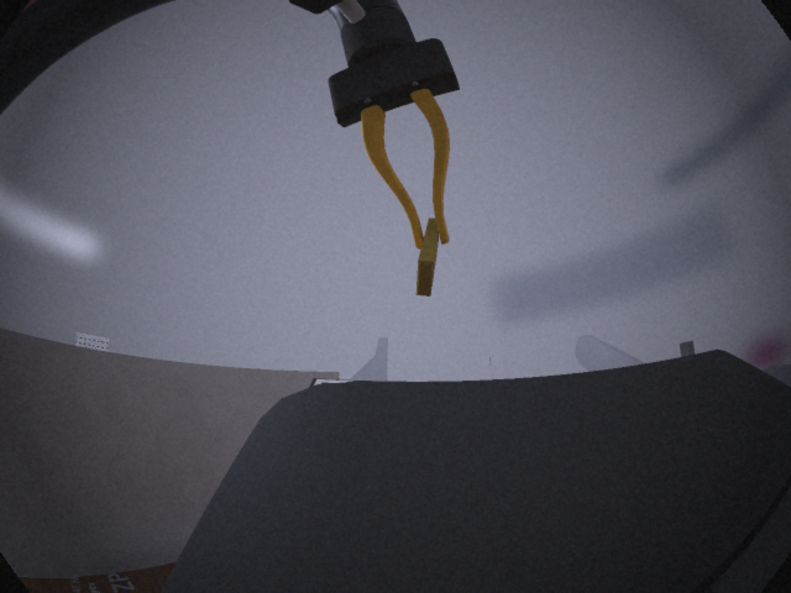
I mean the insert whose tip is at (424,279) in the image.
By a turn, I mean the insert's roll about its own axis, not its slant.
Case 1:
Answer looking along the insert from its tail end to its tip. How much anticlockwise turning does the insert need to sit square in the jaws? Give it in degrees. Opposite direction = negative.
-20
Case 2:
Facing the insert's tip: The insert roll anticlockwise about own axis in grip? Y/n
No
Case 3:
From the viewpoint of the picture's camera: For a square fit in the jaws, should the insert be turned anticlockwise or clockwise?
Anticlockwise
